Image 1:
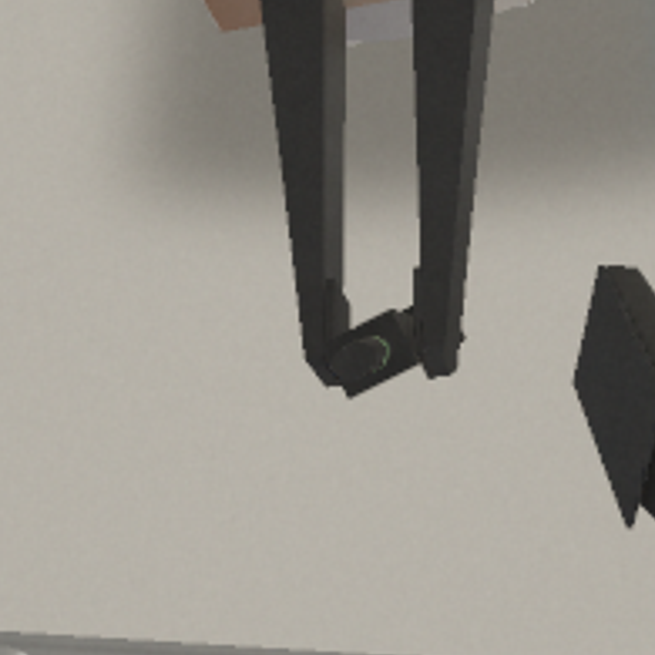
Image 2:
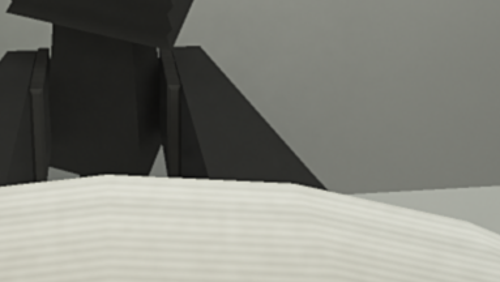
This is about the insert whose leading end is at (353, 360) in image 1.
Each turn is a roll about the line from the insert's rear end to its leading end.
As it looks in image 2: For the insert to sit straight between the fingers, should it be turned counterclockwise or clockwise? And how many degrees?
counterclockwise, 21 degrees
